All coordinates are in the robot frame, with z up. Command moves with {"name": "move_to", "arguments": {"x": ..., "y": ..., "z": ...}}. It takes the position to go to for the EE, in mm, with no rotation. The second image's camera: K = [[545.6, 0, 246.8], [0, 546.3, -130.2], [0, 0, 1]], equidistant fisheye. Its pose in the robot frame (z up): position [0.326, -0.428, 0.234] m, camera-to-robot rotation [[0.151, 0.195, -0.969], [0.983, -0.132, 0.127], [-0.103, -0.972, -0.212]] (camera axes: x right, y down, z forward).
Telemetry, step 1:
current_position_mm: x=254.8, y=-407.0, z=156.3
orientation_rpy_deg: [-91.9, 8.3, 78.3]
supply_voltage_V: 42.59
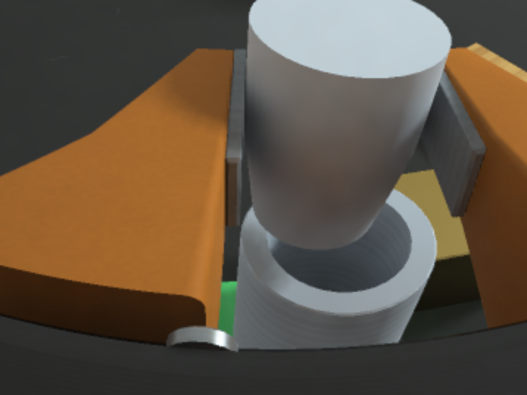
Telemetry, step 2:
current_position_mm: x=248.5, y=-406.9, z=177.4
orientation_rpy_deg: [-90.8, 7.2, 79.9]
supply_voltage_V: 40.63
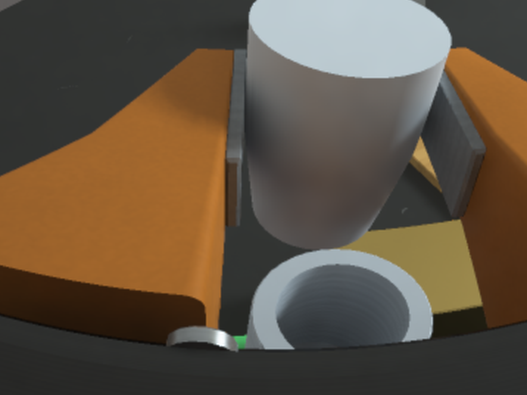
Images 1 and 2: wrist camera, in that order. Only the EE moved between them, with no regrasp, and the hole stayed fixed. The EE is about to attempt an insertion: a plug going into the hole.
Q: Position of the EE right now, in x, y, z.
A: x=248.5, y=-406.9, z=177.4
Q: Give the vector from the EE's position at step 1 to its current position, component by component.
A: x=-6.3, y=0.1, z=21.1
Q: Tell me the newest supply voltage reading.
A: 40.63 V
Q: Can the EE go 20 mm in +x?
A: {"name": "move_to", "arguments": {"x": 268.5, "y": -406.9, "z": 177.4}}
